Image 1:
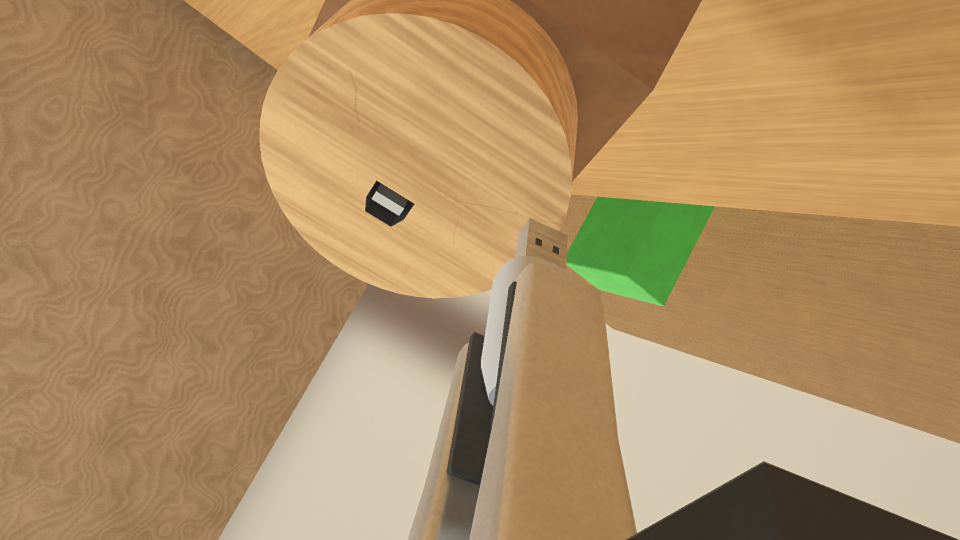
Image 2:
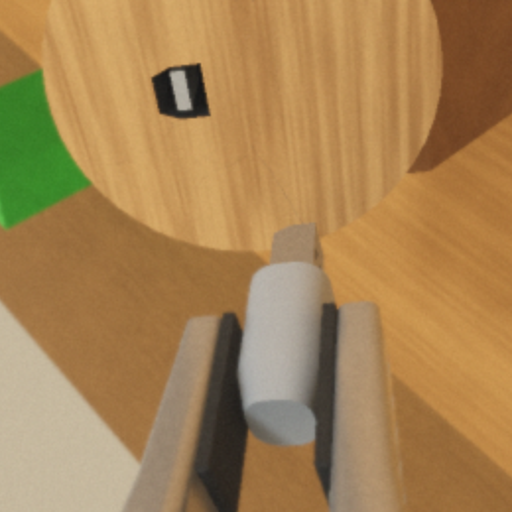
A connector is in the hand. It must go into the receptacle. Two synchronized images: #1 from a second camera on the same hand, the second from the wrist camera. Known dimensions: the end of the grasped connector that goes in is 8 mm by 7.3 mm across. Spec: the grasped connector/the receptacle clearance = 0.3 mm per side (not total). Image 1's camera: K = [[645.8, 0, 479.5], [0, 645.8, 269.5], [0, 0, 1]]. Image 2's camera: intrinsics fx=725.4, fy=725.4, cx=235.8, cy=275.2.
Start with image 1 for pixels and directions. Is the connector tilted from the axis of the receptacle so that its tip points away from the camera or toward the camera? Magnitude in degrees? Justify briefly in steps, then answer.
If it were straight, the connector would be seen about 35° from end-on
It's seen about 41° from end-on
Its rear end leans 41 - 35 = 6° away from the camera, so its tip points toward the camera
Answer: 6° toward

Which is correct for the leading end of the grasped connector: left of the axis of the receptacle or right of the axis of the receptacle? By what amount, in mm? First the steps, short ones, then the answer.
Tip at [539, 238], receptacle at [386, 205]
Gap along the axis ≈ 4.7 mm
Pushed straight in, it lands at [541, 224]
Its miss has a component of 152.4 px right
Scale that way ≈ 5.1 px/mm
Offset = 152.4 / 5.1 = 29.9 mm
Answer: 29.9 mm right

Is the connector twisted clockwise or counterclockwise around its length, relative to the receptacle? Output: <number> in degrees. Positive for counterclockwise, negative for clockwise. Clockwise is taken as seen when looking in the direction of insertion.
6

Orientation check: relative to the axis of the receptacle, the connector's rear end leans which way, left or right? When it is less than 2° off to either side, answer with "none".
Right
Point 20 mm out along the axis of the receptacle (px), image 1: [355, 266]
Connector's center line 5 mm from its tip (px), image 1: [537, 256]
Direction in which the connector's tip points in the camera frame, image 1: [0.12, -0.69, 0.71]
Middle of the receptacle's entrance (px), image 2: [180, 93]
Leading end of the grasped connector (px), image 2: [298, 242]
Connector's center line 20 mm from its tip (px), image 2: [290, 331]
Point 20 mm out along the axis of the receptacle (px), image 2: [161, 157]
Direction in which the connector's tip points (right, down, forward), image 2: [0.12, -0.69, 0.71]
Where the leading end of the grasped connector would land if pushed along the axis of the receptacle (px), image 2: [298, 226]

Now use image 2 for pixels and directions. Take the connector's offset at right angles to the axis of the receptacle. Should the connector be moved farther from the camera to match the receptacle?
No

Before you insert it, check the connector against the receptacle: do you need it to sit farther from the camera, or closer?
Closer

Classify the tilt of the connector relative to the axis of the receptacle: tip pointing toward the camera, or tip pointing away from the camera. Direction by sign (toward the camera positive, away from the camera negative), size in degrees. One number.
6
